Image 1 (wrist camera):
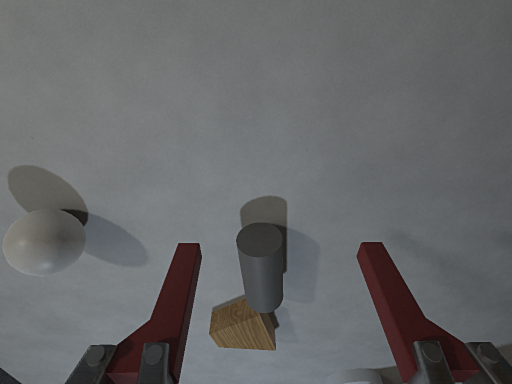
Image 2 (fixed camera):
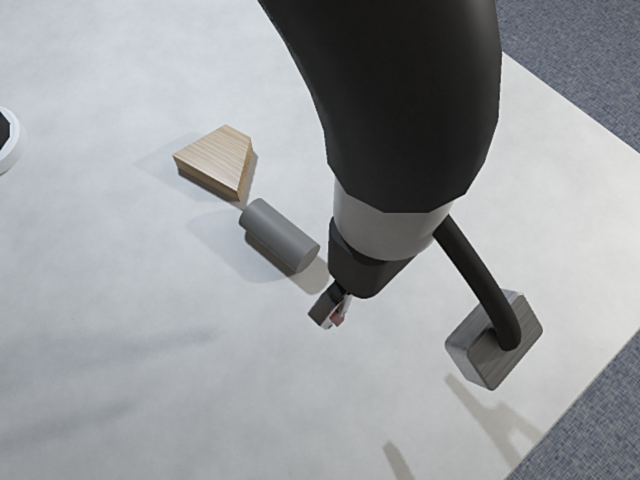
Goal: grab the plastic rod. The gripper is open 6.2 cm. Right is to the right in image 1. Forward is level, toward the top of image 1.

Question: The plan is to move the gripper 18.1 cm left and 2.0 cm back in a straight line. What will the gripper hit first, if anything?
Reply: Nothing
